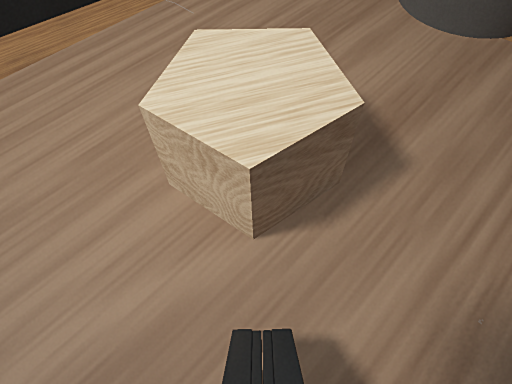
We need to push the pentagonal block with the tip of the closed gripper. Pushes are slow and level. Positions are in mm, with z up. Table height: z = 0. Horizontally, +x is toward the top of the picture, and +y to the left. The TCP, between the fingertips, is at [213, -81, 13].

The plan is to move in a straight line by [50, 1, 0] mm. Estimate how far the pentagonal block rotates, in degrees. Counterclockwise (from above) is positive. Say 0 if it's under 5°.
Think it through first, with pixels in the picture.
The push goes from [262, 359] to [256, 198].
In the picture, it goes mostly up.
The center of mass is at [252, 126]. Projected to the push's height, it's at [253, 141].
The push's line passes through the center of mass.
Pushing up, through the center of mass, slides it with almost no turn.
Answer: 0

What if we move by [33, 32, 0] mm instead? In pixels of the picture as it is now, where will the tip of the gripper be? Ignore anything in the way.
[158, 244]
